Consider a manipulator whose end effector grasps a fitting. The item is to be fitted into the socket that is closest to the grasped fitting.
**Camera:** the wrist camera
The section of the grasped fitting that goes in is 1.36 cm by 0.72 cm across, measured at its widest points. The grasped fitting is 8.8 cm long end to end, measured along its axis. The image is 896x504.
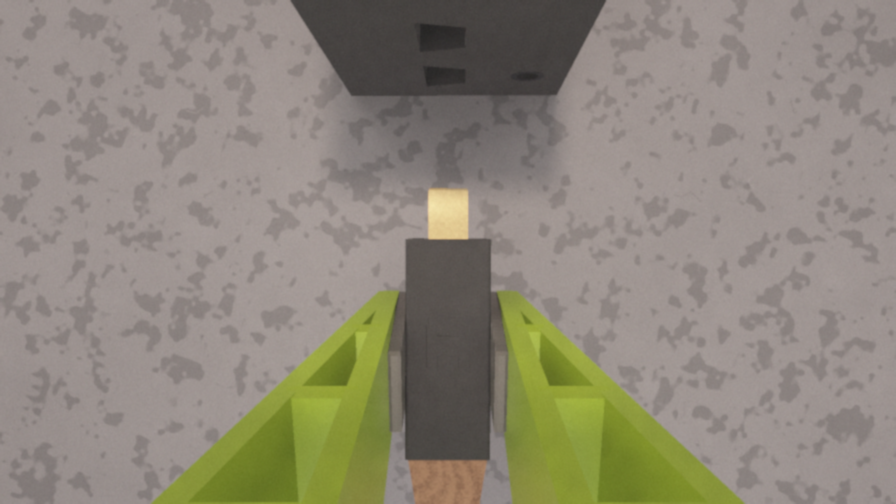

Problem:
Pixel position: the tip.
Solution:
(448, 190)
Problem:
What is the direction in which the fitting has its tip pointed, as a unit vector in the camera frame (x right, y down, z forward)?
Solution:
[0.00, -1.00, -0.03]
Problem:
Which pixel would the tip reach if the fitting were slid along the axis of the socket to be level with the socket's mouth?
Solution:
(448, 51)
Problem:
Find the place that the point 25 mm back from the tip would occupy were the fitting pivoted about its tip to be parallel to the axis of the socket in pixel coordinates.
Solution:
(448, 321)
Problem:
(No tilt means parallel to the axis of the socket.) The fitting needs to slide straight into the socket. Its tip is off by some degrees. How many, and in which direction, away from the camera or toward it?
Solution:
3 degrees, toward the camera.
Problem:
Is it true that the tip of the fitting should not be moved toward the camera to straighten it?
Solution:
Yes
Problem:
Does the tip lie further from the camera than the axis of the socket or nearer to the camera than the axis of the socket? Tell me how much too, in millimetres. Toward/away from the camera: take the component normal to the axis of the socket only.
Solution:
7.4 mm further
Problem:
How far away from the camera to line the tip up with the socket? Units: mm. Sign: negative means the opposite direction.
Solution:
-7.4
